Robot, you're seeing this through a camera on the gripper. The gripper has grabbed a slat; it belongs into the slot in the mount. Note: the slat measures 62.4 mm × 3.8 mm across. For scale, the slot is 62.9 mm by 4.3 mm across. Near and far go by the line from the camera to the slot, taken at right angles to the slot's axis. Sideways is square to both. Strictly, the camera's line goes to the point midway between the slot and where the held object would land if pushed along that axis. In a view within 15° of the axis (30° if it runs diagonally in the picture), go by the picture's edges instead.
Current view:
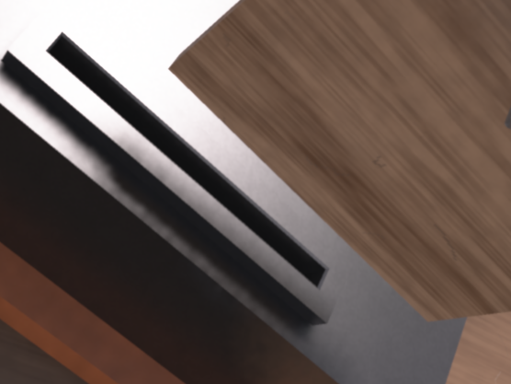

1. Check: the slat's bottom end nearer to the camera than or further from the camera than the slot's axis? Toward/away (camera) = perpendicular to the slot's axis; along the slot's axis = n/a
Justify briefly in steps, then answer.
Leading end at (310, 195), slot at (198, 168)
Gap along the axis ≈ 11.9 mm
Pushed straight in, it lands at (265, 213)
Its miss has a component of 41.8 px further from the camera
Scale that way ≈ 4.49 px/mm
Offset = 41.8 / 4.49 = 9.3 mm
=> Further
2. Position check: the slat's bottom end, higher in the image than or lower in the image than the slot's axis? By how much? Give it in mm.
12.2 mm lower
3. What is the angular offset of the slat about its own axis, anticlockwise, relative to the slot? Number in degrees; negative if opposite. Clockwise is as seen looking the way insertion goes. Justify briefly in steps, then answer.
Across its leading end, its midline runs from (172, 61) to (430, 313)
Matched to the slot, that would run from (169, 66) to (432, 307)
So it's rolled about 2° clockwise
=> -2
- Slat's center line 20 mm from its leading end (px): (406, 157)
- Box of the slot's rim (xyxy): [48, 34, 327, 287]
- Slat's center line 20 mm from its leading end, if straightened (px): (406, 157)
